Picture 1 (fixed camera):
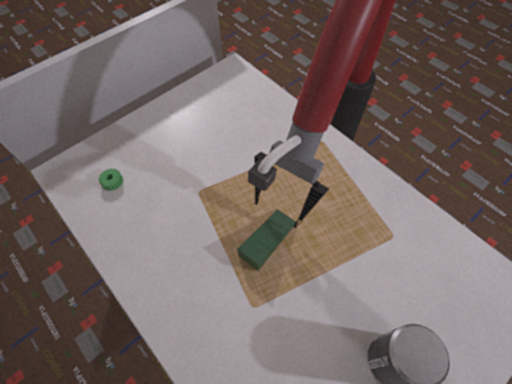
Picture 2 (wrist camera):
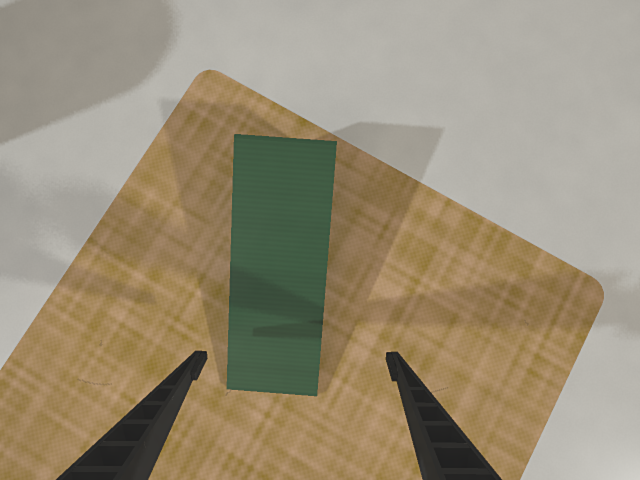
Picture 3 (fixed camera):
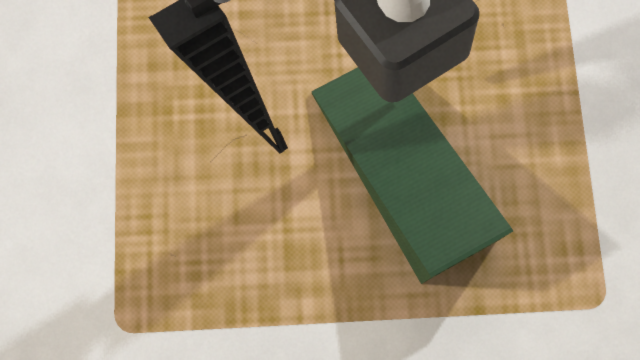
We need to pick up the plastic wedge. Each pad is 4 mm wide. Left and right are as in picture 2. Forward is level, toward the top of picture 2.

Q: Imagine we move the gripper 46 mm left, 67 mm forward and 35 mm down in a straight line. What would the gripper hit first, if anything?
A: The plastic wedge
